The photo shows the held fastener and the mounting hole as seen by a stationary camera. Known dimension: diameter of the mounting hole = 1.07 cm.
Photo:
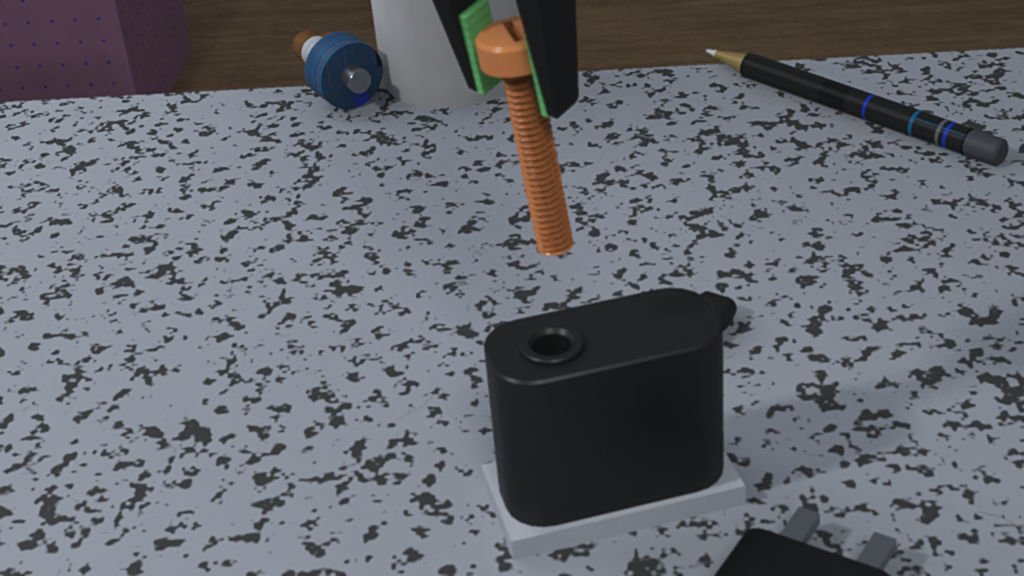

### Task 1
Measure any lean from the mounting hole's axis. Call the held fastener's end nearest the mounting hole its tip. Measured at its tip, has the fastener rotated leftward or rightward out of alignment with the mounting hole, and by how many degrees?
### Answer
Rightward, 6°
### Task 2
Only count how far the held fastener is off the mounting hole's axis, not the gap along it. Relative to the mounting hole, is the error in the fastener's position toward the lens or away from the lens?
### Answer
Away from the lens
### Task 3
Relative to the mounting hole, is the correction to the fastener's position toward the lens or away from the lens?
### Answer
Toward the lens
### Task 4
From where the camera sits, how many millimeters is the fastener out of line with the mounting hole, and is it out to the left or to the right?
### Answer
3.0 mm, to the right
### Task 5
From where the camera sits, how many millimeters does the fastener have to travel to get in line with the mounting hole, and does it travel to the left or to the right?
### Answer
3.0 mm, to the left
